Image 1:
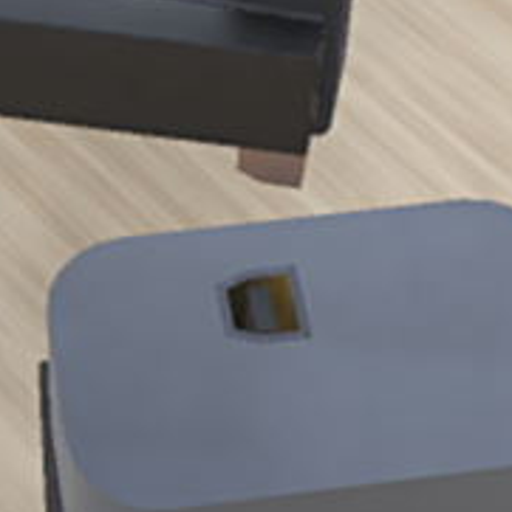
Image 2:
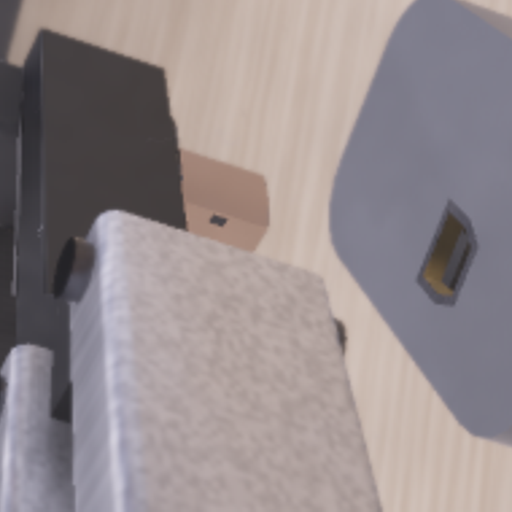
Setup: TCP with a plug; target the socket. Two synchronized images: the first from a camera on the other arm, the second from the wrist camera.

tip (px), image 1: (273, 157)
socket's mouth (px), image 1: (262, 305)
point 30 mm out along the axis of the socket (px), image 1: (276, 140)
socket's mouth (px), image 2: (448, 257)
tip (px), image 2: (254, 223)
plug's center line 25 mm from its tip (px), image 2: (47, 157)
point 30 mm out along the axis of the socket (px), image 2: (209, 180)
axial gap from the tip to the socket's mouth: 22.9 mm
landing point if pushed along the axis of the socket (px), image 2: (435, 281)
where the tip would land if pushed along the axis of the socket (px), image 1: (263, 281)
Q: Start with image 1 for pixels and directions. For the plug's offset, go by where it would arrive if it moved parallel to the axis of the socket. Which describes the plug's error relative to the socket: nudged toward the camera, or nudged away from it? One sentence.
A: It's nudged away from the camera.
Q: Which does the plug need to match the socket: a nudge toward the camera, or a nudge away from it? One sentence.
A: It needs a nudge toward the camera.
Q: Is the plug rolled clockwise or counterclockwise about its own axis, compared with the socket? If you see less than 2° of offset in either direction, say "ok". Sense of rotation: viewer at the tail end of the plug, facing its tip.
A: clockwise
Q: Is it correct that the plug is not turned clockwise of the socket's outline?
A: No
